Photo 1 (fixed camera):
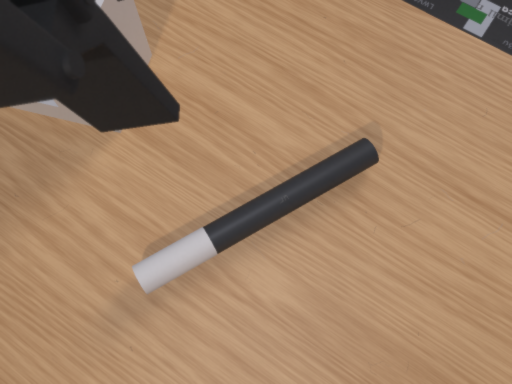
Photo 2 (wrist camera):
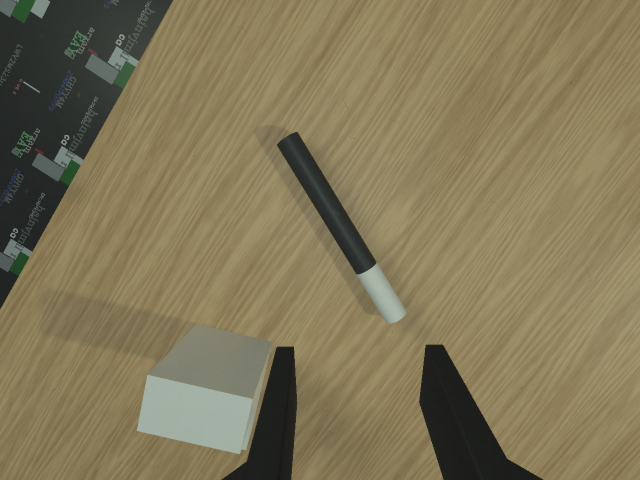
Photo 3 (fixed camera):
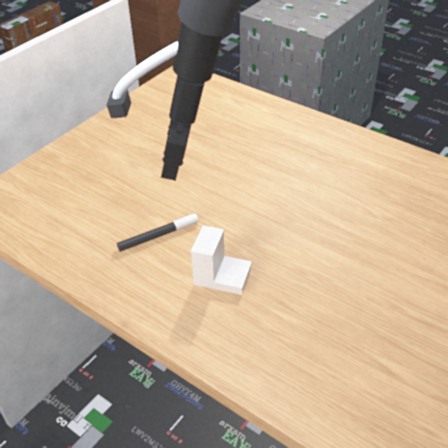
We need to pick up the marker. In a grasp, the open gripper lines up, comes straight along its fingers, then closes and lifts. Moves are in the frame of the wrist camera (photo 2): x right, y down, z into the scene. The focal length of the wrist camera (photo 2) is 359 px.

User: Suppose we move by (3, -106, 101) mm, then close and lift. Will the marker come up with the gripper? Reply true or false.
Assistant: false
